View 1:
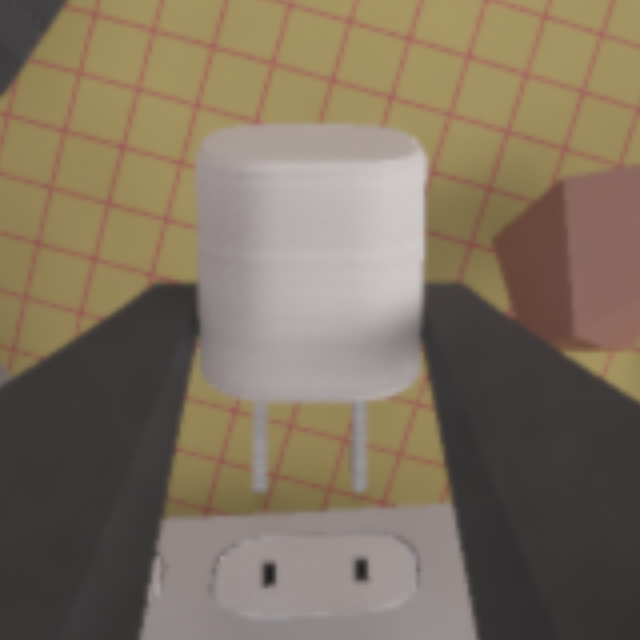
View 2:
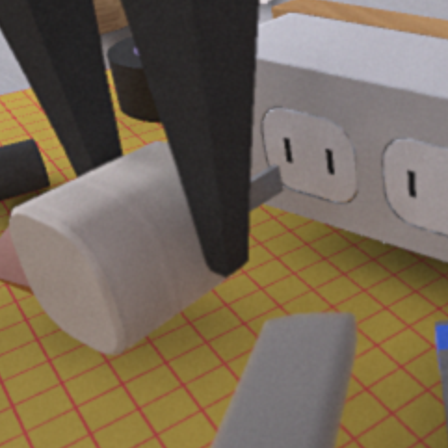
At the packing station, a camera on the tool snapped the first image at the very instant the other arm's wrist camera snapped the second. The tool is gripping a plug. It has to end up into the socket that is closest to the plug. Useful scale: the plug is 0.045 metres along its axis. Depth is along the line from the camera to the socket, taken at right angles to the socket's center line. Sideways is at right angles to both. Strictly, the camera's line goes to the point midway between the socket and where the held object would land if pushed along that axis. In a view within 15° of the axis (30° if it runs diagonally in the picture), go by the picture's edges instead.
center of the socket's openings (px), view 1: (315, 572)
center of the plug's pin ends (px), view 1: (309, 482)
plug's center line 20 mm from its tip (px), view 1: (309, 337)
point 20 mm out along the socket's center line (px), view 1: (305, 441)
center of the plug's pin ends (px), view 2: (259, 170)
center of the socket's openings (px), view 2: (308, 156)
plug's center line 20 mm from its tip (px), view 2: (182, 214)
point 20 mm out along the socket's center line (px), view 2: (248, 194)
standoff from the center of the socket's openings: 15.8 mm
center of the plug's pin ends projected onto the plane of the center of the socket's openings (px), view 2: (306, 141)
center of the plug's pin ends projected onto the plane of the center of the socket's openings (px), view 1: (316, 586)
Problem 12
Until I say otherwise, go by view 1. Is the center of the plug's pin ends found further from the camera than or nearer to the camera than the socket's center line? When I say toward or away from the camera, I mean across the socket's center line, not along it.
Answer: nearer
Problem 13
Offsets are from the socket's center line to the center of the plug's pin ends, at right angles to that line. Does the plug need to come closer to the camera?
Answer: No.
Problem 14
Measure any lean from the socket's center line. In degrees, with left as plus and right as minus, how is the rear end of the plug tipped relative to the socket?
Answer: -4°
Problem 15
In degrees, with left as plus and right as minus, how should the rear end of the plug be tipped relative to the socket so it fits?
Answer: +4°
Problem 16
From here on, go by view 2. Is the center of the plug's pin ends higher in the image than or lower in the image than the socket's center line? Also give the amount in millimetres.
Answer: higher, 3.3 mm
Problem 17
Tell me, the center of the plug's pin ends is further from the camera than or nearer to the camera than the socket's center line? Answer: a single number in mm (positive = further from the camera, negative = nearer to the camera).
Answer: -2.2
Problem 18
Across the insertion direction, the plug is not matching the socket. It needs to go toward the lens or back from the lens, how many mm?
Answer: Back from the lens, 2.2 mm.
